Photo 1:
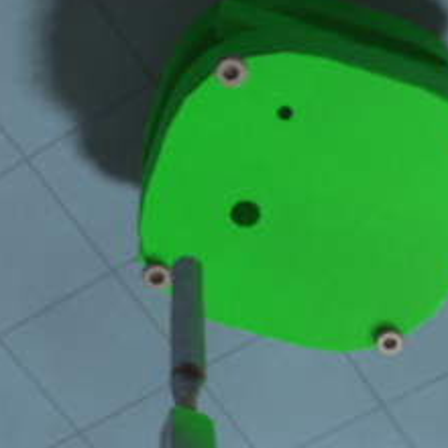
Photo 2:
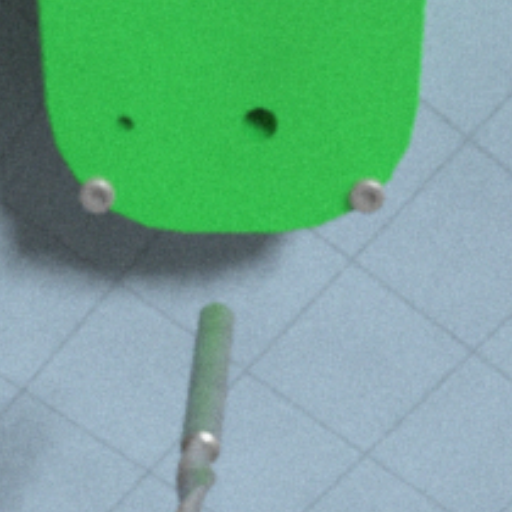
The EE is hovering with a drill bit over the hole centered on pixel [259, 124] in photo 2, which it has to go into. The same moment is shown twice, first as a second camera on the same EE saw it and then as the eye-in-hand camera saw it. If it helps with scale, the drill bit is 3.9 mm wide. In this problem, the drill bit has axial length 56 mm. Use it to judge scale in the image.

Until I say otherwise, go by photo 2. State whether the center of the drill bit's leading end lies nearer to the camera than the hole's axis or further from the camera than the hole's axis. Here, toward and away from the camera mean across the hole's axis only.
Further

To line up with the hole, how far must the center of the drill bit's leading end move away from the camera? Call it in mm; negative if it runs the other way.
-9.8

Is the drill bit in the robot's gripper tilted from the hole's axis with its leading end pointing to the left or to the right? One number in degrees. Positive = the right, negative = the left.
3

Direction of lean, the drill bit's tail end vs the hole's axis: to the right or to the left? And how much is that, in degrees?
Left, 3°
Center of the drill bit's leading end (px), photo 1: (186, 268)
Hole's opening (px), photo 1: (245, 213)
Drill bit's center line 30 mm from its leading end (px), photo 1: (188, 404)
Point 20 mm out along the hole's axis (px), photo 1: (249, 291)
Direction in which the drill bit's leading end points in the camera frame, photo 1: [-0.02, -0.59, 0.80]
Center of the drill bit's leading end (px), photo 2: (217, 316)
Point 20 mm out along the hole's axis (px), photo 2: (259, 206)
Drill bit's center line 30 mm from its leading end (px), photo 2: (196, 481)
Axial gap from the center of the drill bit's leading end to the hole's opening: 26.5 mm
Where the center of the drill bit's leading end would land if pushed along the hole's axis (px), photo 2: (220, 201)
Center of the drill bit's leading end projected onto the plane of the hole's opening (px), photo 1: (188, 165)

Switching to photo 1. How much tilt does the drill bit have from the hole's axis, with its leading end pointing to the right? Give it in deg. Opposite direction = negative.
-1
